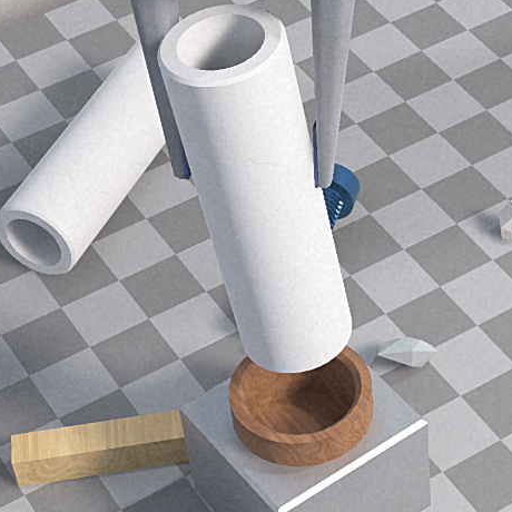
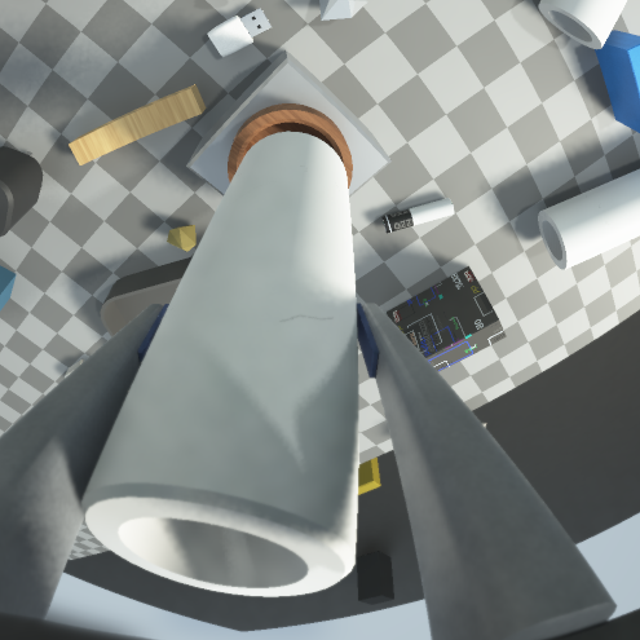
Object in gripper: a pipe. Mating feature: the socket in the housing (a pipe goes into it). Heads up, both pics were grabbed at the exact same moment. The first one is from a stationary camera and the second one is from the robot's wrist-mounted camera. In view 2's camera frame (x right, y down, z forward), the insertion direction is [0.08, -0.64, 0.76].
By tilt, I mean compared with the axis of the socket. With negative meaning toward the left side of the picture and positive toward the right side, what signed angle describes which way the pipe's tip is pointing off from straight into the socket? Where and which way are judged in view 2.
+6°
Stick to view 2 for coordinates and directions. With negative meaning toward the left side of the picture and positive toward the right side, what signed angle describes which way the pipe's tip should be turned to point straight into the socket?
-6°
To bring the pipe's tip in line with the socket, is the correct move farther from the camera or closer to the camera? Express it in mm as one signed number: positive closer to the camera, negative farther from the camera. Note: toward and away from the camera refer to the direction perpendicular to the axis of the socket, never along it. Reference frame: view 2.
-4
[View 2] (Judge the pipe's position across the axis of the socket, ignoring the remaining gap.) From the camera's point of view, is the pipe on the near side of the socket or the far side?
The near side.
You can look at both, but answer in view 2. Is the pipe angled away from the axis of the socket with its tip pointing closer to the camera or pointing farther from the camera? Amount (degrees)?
0 deg
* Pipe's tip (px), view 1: (297, 331)
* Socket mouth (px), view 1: (300, 387)
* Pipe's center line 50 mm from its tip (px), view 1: (270, 231)
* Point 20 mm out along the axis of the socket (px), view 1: (295, 351)
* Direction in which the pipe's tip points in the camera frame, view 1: [0.13, 0.68, 0.72]
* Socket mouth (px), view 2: (290, 170)
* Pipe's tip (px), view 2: (292, 183)
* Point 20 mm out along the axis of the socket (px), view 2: (291, 188)
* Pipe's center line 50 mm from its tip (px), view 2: (278, 254)
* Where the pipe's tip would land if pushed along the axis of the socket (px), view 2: (290, 161)
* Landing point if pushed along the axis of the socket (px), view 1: (302, 379)
